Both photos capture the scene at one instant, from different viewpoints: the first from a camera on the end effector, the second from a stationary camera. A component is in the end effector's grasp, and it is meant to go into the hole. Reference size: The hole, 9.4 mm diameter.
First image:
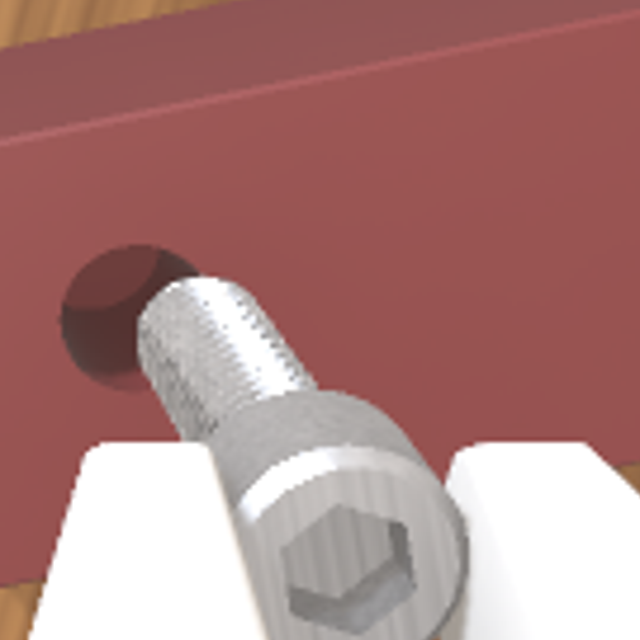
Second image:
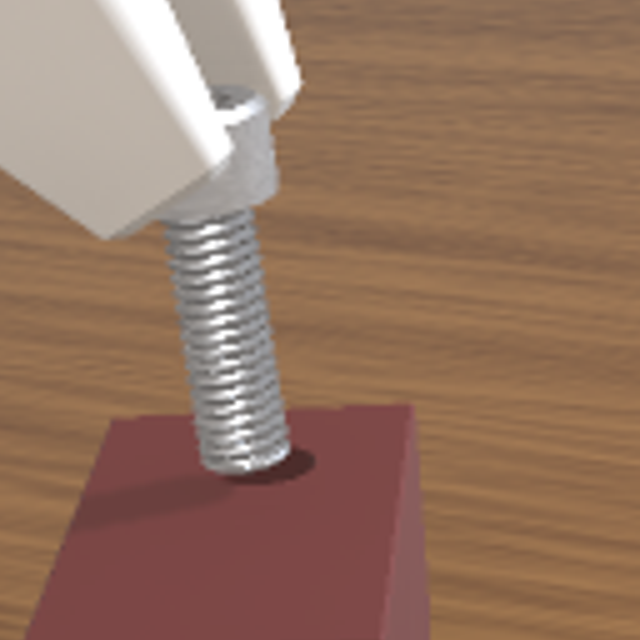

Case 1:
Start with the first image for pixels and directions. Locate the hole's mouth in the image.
(137, 318)
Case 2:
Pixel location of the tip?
(199, 335)
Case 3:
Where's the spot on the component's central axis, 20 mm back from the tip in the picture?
(287, 474)
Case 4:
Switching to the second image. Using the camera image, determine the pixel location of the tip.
(245, 457)
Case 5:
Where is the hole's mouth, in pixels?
(263, 465)
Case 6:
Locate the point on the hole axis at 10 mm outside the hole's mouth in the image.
(252, 356)
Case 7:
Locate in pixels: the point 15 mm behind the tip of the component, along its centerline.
(219, 291)
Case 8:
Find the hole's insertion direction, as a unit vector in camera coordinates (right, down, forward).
[0.07, 0.89, 0.46]
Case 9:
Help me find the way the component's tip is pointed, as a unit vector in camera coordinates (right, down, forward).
[0.12, 0.88, 0.46]
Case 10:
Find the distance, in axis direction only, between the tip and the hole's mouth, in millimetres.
2.0
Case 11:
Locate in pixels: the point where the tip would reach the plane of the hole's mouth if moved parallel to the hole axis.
(248, 479)
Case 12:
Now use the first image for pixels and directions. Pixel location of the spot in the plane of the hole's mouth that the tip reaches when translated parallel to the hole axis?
(191, 324)
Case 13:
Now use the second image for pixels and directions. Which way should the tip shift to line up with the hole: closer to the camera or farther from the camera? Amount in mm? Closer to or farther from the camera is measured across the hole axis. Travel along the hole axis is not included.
3.0 mm farther
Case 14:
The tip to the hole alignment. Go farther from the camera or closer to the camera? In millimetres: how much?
3.0 mm farther
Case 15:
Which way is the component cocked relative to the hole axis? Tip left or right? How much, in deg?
3.0° right
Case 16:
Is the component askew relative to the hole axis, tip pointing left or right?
Right
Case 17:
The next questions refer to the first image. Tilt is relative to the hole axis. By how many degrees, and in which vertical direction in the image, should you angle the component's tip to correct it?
2.9° down
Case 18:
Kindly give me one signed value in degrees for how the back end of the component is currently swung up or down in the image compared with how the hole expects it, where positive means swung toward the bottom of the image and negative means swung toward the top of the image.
+2.9°
